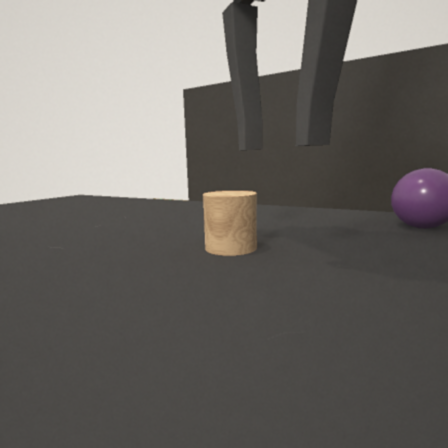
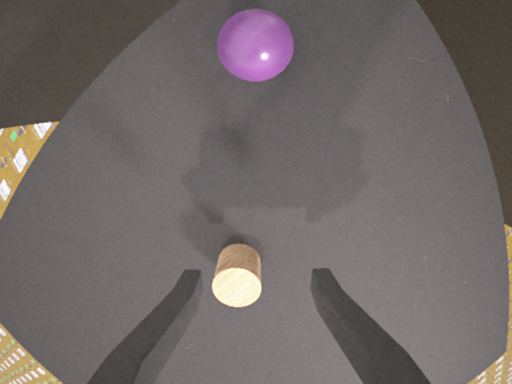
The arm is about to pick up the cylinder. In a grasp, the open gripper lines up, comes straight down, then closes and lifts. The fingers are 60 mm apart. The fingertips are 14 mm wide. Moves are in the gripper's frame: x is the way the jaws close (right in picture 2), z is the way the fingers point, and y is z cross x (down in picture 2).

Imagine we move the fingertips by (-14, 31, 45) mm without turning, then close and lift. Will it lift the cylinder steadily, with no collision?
Yes.

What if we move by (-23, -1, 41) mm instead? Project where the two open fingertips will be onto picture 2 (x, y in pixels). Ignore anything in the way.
(180, 244) and (266, 245)

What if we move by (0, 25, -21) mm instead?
(201, 337) and (313, 336)

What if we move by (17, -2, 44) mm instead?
(238, 242) and (323, 240)

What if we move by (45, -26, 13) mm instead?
(284, 227) and (383, 224)
